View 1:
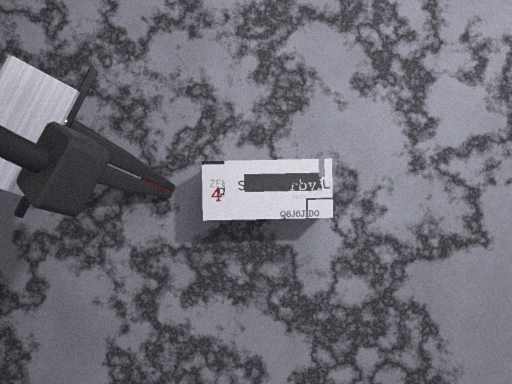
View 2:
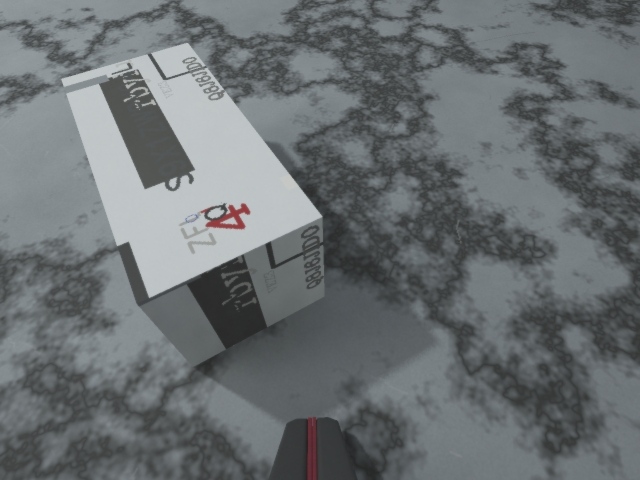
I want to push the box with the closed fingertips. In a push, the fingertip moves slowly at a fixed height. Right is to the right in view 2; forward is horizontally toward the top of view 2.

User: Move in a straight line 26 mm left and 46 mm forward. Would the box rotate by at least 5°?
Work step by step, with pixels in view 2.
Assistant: The push goes from (312, 422) to (236, 277).
In view 2, it goes mostly up.
The center of mass is at (189, 185). Projected to the push's height, it's at (203, 216).
The push's line passes through the center of mass.
Pushing up, through the center of mass, slides it with almost no turn.
Answer: No.
